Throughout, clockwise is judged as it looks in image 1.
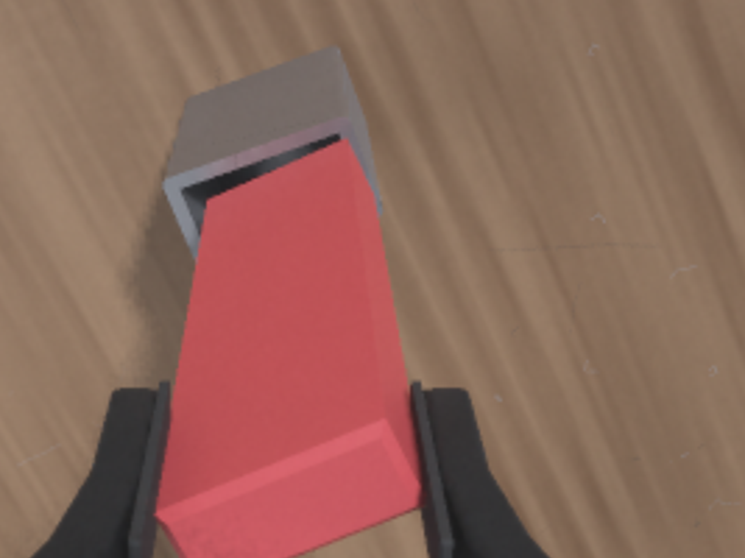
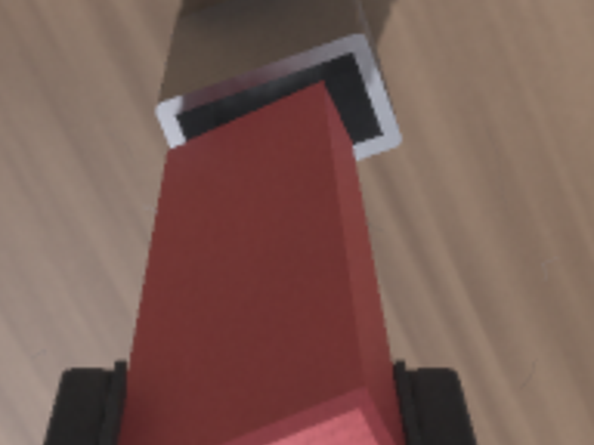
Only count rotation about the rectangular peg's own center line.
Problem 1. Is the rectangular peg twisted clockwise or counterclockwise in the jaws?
Counterclockwise
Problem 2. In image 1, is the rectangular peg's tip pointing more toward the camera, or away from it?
Away
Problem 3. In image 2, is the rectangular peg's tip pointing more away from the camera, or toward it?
Away
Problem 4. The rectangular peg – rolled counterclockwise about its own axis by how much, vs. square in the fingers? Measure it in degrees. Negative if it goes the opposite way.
25
